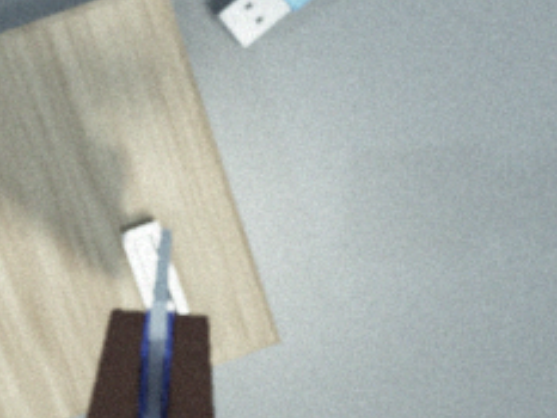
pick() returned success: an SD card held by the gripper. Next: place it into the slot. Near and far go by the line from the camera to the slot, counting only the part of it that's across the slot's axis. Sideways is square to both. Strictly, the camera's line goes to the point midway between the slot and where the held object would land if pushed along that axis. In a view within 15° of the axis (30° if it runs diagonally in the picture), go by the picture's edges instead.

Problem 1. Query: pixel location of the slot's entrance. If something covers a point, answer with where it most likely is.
(163, 298)

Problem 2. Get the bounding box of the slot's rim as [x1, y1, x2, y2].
[135, 235, 191, 358]

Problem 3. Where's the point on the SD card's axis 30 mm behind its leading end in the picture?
(155, 382)

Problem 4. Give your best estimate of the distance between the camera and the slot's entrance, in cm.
16.4 cm

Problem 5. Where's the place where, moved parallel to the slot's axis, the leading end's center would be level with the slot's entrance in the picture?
(149, 263)

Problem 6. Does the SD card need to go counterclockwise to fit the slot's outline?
Yes

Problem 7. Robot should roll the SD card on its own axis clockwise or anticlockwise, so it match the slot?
anticlockwise

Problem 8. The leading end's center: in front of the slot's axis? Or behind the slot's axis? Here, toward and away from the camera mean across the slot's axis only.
in front

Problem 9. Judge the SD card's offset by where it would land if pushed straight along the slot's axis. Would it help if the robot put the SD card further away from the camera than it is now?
Yes

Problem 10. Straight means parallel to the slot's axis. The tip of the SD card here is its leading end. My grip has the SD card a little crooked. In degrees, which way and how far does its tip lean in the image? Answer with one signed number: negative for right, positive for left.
-9.4°

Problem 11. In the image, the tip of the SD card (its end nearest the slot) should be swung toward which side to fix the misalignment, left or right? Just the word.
left
